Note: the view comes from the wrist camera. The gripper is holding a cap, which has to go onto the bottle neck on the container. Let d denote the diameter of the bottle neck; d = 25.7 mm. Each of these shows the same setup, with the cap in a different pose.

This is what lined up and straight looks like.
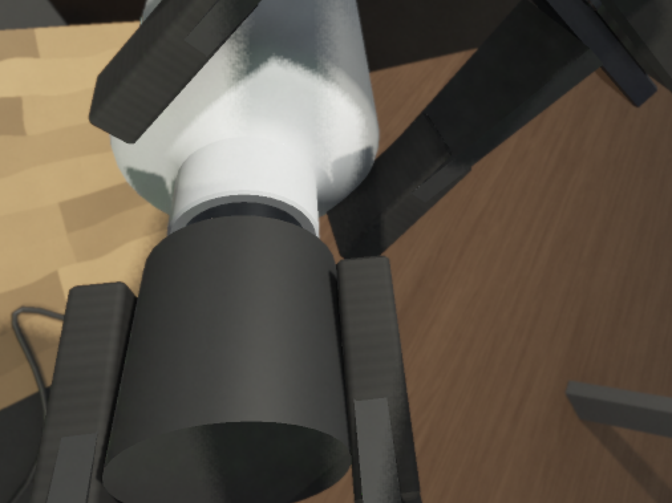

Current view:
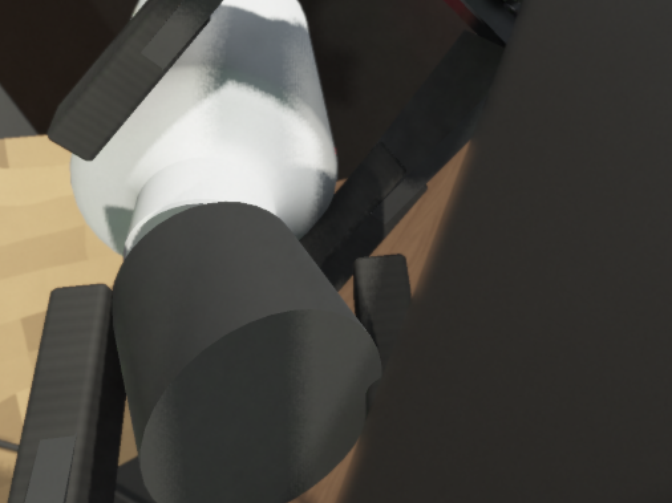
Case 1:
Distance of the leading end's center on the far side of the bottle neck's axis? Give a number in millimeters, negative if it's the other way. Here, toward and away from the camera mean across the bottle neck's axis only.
-1
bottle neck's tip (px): (202, 261)
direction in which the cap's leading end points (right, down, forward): [-0.48, -0.31, 0.82]

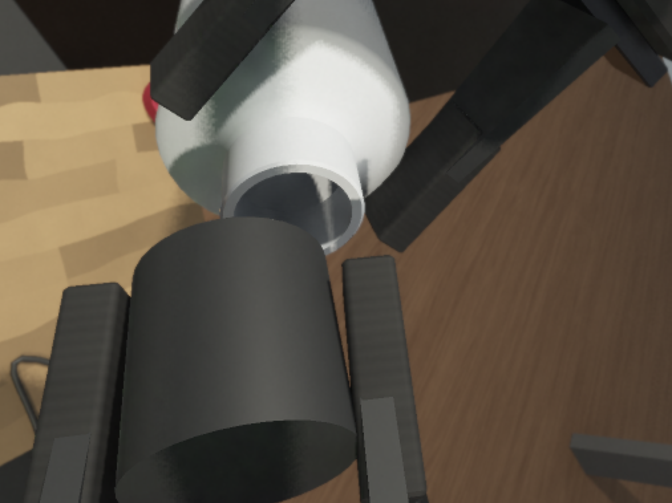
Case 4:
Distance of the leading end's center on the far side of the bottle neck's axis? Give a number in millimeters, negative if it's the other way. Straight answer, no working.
2
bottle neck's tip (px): (293, 217)
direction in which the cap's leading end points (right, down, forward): [-0.22, -0.66, 0.71]

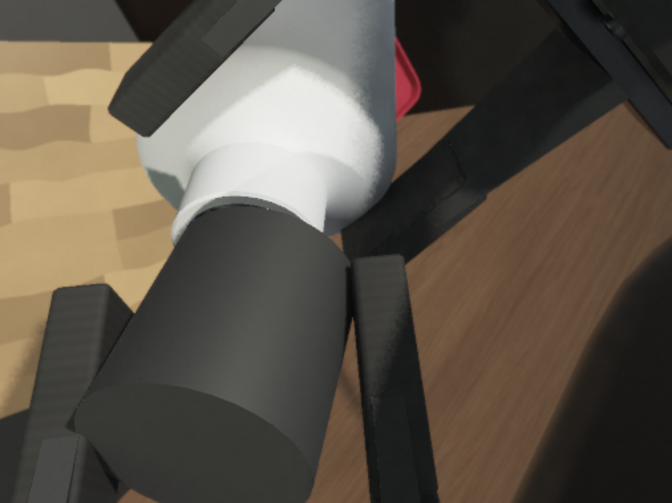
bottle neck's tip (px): (246, 246)
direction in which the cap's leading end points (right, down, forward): [0.15, -0.53, 0.83]

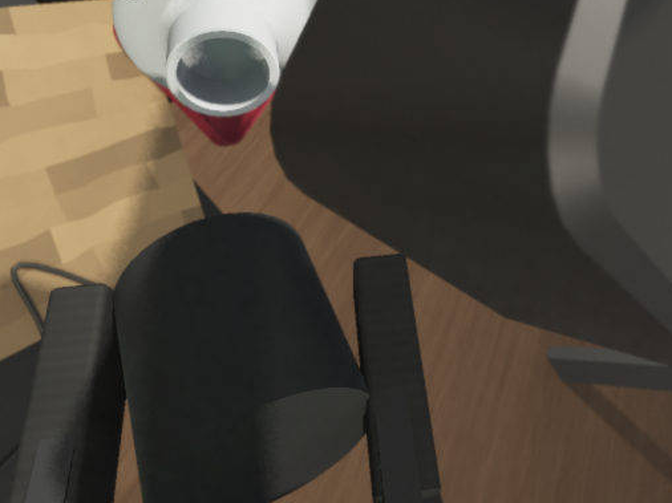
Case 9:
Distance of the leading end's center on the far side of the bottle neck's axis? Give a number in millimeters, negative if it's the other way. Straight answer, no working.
0
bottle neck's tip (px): (223, 75)
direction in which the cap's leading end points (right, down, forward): [-0.42, -0.60, 0.68]

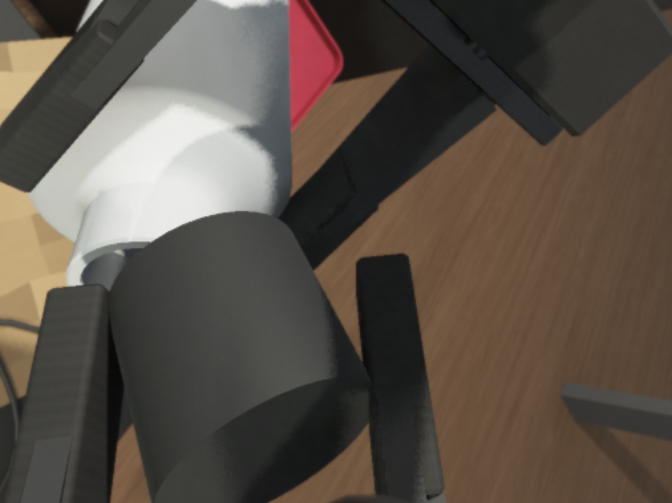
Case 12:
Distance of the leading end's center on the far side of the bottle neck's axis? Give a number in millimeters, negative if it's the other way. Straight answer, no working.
-12
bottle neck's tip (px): (144, 284)
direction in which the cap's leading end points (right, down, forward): [-0.48, -0.58, 0.66]

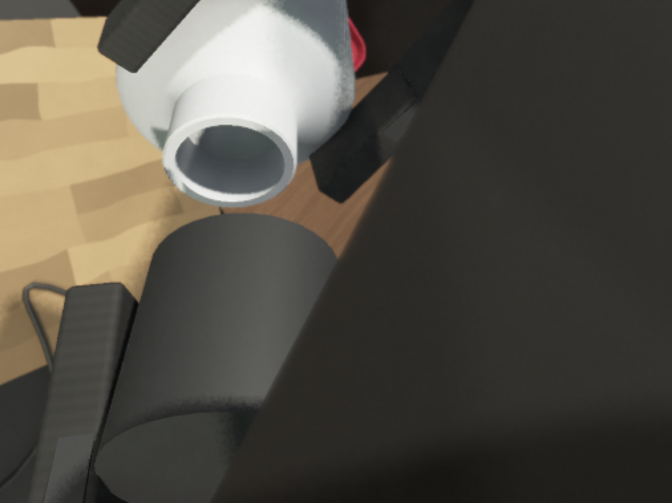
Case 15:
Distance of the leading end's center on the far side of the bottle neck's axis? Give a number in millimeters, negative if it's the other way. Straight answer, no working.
-1
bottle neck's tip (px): (230, 165)
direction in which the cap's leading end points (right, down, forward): [-0.07, -0.61, 0.79]
